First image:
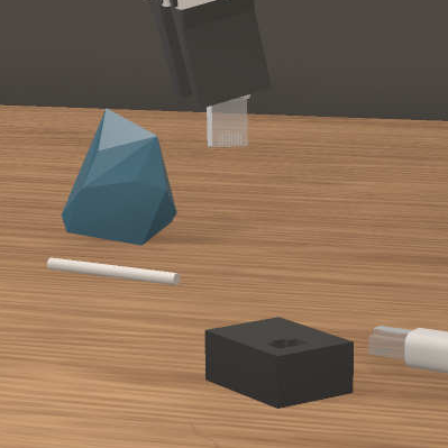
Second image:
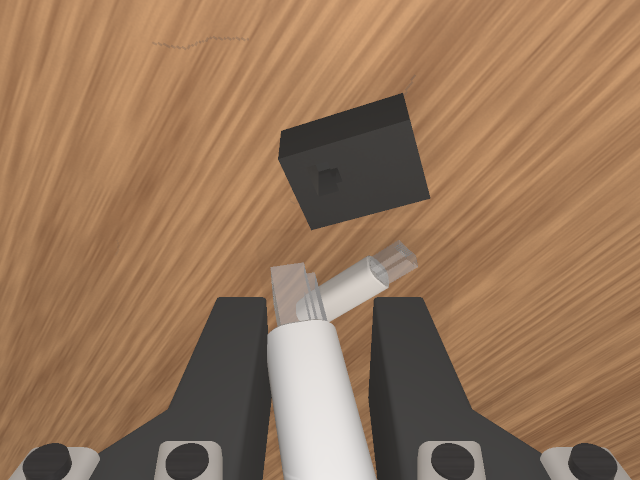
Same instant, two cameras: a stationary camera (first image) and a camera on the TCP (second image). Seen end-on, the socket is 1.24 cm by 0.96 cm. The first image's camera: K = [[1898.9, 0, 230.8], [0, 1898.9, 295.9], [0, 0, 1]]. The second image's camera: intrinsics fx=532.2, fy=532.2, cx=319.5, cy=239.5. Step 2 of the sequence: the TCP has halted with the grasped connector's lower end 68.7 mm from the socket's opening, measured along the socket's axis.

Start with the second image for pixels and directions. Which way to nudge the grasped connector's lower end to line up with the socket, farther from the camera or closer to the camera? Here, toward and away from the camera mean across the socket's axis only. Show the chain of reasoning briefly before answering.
The second image: tip at [288, 283], socket at [322, 179]
The first image: tip at [227, 146], socket at [287, 343]
Let g be the gap along the axis, d the offset away from the second image's camera, and s the offset to the right in the second image
s ≈ -8.1 mm
In the second image it looks 21.0 mm out along the axis: 0.57 g + 0.82 d + 0.03 s = 21.0
In the first image it looks 63.0 mm out along the axis: 0.97 g + 0.07 d + 0.25 s = 63.0
Solving: g = 68.6 mm, d = -21.8 mm
Final answer: Farther

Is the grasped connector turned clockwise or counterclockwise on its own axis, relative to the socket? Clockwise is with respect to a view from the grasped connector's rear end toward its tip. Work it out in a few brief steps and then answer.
Across its tip, its midline runs from [266, 286] to [309, 280]
Matched to the socket, that would run from [268, 291] to [308, 276]
So it's rolled about 19° clockwise
Final answer: Clockwise

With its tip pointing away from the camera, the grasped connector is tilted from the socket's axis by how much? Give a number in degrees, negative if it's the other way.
-2

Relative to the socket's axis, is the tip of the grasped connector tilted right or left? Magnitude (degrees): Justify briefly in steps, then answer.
Tip at [288, 283]
30 mm back along its center line: [315, 418]
If it were straight, that would be at [279, 417]
The difference has a component of 36.1 px right
At about 6.16 px/mm, that's 36.1 / 6.16 = 5.9 mm
Its rear end leans asin(5.9 / 30) = 11° that way, so its tip points left
Final answer: 11° left

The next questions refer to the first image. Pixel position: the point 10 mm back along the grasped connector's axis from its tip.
[226, 115]

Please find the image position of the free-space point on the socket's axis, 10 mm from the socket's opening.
[287, 314]

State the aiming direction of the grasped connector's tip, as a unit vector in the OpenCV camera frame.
[0.02, 1.00, 0.03]

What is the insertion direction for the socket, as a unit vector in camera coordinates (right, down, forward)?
[0.01, 0.97, 0.23]

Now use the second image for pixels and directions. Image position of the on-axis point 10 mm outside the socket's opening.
[323, 197]

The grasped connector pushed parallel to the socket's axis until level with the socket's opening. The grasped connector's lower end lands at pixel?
[298, 118]

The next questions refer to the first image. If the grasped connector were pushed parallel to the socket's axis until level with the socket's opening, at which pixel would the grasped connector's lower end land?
[229, 354]

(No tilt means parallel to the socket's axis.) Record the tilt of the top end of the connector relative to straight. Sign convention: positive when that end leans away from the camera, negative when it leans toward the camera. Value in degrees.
11°

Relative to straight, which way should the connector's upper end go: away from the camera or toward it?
Its upper end should go toward the camera.
